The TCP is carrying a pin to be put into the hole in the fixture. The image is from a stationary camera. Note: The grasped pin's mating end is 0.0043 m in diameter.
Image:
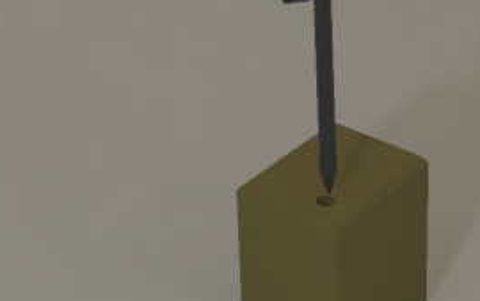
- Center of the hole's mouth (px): x=325, y=200
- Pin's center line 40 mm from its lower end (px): x=323, y=45
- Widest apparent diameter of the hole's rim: 19 px
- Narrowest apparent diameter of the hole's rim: 11 px
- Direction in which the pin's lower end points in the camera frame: [0.08, 0.84, 0.54]
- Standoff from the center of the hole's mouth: 0.2 cm
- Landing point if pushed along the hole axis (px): x=329, y=200
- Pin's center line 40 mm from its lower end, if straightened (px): x=327, y=52
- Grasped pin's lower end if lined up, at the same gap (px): x=325, y=193

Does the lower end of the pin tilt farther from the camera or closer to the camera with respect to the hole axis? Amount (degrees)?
Closer, 6°

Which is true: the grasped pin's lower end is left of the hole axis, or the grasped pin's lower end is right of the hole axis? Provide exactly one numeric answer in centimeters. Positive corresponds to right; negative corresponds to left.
0.1
